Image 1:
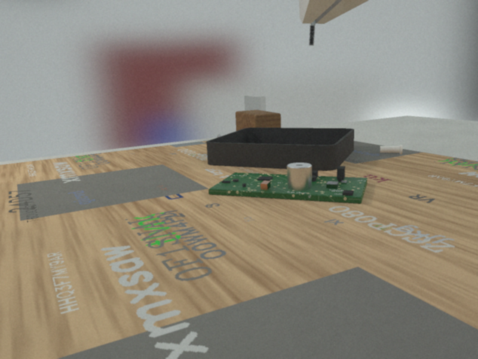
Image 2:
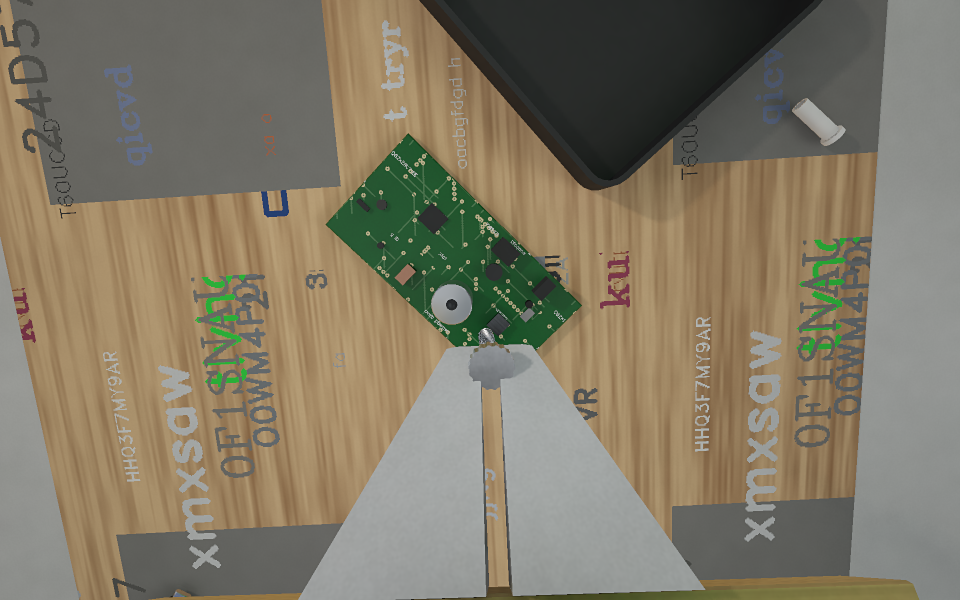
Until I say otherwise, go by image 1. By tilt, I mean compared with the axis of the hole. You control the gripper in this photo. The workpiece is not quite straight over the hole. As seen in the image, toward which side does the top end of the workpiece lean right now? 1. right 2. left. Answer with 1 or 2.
1

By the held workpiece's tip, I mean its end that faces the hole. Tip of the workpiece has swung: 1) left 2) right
1

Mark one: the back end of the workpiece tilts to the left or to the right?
right

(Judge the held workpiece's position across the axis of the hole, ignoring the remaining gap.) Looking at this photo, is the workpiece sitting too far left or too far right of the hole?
It's sitting too far right.

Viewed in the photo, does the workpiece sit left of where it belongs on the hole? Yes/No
No

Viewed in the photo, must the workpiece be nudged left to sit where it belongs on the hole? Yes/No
Yes

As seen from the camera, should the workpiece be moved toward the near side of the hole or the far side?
near
